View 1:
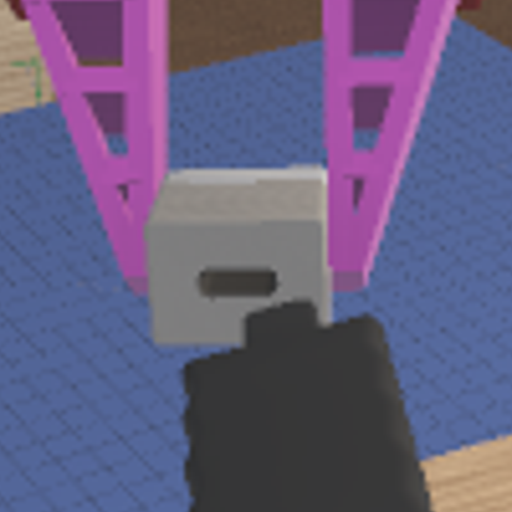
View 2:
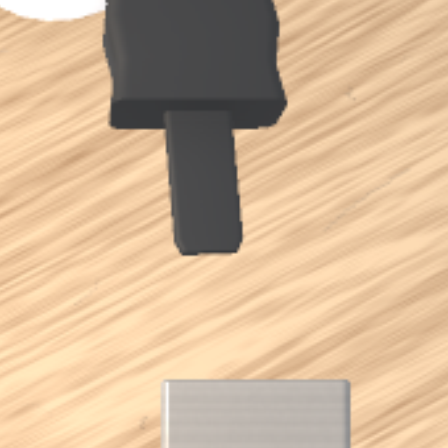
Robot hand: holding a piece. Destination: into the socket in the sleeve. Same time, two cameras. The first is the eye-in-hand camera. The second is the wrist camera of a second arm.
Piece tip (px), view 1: [279, 312]
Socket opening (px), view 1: [237, 283]
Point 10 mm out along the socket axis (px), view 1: [232, 310]
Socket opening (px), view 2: [255, 378]
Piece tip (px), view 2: [209, 252]
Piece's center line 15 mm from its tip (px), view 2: [198, 123]
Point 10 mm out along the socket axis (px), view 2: [255, 290]
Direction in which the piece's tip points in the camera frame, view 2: [0.09, 0.99, -0.11]
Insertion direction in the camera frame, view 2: [0.00, 1.00, -0.02]
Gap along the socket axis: 14.1 mm
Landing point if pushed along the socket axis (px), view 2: [209, 378]
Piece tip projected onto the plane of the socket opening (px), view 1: [283, 273]
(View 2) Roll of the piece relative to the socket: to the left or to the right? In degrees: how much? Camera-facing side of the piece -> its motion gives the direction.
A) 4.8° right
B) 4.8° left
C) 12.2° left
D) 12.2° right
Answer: D
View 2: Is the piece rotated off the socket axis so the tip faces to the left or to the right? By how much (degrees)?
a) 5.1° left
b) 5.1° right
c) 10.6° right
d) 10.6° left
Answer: b
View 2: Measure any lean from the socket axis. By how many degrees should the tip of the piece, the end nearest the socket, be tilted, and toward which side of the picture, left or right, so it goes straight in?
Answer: 5.1° to the left
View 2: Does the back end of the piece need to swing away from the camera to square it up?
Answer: No
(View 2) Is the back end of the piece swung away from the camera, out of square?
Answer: Yes
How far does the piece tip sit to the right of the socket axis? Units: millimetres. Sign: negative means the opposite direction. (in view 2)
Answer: -5.2
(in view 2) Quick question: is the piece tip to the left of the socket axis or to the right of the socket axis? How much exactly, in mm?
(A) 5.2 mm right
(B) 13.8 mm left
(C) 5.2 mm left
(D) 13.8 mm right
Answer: C
